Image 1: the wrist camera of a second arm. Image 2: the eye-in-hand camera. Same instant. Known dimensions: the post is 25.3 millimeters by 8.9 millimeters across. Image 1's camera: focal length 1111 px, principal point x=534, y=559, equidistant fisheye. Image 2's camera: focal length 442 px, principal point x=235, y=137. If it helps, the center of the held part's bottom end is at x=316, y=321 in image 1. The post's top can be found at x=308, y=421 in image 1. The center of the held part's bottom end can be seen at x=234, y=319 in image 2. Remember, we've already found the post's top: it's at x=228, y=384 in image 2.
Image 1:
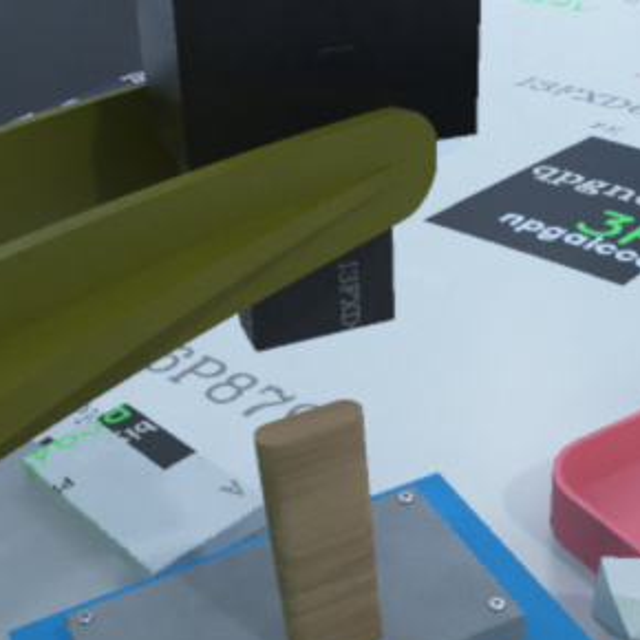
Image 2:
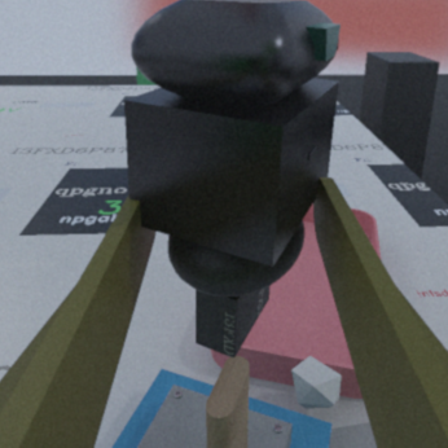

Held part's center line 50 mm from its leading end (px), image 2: x=240, y=180
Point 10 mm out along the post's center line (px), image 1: x=304, y=383

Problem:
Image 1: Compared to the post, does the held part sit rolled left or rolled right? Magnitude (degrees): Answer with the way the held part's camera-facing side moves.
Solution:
Left, 5 degrees

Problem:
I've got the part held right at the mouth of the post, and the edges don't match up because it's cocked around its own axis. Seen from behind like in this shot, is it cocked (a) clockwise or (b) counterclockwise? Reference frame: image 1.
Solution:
a

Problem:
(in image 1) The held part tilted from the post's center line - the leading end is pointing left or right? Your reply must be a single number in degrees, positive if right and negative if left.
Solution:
-1
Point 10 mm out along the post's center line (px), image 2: x=228, y=361
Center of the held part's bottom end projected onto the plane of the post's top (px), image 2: x=234, y=375

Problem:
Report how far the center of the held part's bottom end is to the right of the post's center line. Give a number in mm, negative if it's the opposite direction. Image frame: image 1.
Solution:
4.0

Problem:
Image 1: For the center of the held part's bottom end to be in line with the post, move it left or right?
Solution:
Left
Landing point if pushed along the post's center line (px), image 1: x=326, y=417
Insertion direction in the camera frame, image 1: [-0.03, 0.74, 0.67]
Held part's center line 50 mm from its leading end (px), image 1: x=302, y=89

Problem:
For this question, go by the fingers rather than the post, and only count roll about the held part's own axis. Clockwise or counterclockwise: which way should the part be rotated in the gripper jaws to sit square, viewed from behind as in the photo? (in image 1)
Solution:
Counterclockwise

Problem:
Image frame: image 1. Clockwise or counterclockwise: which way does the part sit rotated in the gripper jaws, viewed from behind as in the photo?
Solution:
Clockwise
